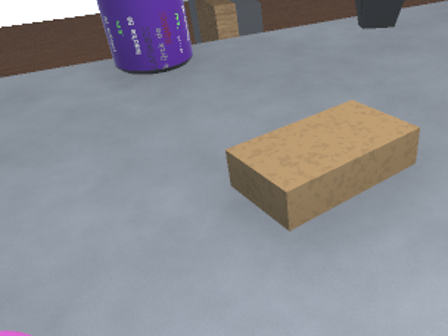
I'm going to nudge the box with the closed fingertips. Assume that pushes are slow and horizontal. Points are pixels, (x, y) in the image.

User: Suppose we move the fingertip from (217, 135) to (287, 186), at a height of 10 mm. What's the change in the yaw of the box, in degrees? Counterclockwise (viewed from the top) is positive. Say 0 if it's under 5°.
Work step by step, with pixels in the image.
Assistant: In the image, it goes mostly right.
The center of mass is at (324, 156).
The push's line passes below the center of mass.
Pushing right, below the center of mass, turns it counterclockwise.
Answer: 40
